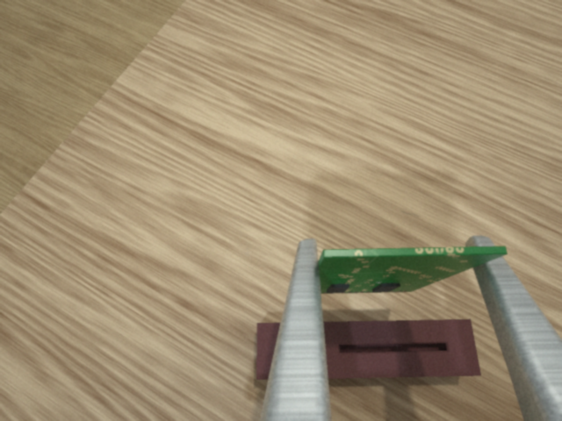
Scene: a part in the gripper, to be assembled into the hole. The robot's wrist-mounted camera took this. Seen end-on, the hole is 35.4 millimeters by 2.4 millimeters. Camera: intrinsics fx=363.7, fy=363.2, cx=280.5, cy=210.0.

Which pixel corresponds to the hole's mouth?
(393, 347)

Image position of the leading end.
(358, 290)

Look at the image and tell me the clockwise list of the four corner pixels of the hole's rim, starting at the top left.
(339, 344), (446, 343), (447, 350), (339, 352)

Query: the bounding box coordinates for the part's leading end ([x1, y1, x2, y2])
[306, 287, 410, 294]

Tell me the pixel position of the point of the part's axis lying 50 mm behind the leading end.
(404, 259)

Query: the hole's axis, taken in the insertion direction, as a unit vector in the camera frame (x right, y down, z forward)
[0.01, 0.34, 0.94]

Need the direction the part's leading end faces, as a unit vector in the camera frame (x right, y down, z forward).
[0.01, 0.34, 0.94]

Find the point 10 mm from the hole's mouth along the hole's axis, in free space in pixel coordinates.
(402, 348)

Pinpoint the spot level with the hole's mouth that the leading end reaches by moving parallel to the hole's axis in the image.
(355, 292)

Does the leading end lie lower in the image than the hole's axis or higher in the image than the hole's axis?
higher

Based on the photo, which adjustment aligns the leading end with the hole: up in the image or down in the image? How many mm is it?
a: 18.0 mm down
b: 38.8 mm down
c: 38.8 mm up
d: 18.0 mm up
a
